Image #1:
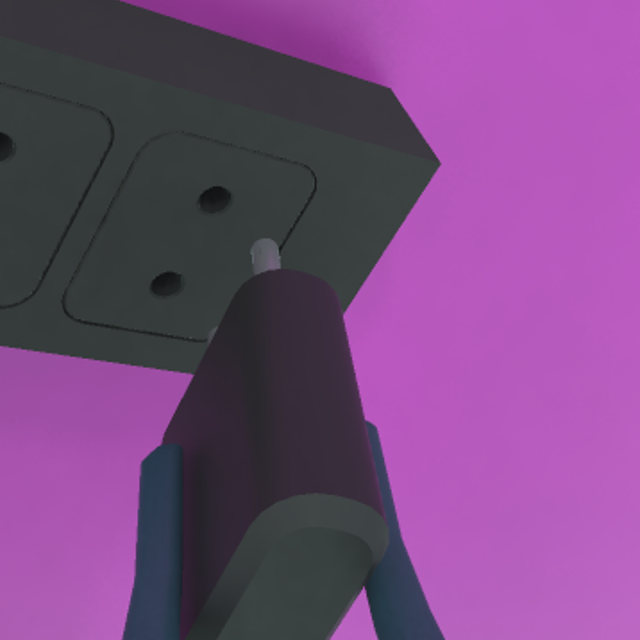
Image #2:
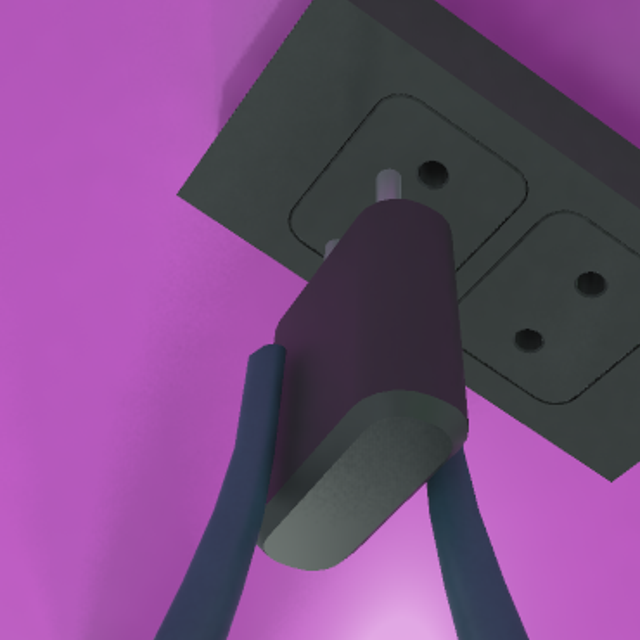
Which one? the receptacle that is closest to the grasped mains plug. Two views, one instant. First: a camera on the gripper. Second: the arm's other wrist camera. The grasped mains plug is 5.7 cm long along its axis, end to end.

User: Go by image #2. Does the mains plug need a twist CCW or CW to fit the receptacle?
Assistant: It needs a 3.6° twist CW.
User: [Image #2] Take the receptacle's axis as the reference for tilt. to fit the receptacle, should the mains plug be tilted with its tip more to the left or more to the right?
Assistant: right
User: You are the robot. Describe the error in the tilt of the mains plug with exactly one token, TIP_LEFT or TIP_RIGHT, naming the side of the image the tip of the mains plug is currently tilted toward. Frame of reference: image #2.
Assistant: TIP_LEFT
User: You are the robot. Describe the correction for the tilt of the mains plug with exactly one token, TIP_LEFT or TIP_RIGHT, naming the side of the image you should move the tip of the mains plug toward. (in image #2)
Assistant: TIP_RIGHT
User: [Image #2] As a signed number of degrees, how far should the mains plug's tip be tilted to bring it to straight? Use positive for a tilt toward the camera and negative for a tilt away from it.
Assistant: -4.1°
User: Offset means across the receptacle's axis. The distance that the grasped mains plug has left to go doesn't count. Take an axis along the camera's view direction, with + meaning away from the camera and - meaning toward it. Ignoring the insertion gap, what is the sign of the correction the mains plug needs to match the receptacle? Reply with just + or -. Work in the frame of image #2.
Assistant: +
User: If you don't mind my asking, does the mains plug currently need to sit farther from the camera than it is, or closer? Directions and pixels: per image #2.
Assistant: farther
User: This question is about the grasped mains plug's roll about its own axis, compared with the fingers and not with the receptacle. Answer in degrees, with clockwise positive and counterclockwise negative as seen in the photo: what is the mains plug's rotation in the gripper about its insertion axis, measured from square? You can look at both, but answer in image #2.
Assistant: +30.4°
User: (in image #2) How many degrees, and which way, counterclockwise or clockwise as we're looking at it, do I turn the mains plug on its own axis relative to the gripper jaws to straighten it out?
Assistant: 30.4 degrees counterclockwise
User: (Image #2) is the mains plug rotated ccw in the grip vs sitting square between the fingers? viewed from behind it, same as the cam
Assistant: no
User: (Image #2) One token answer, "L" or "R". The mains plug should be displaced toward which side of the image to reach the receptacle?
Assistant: R
